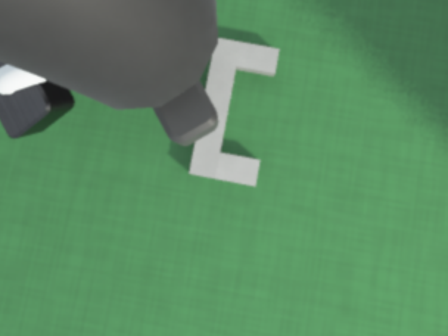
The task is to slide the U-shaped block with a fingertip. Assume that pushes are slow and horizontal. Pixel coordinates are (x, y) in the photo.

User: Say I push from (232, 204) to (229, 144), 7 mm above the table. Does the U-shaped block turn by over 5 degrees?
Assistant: No.
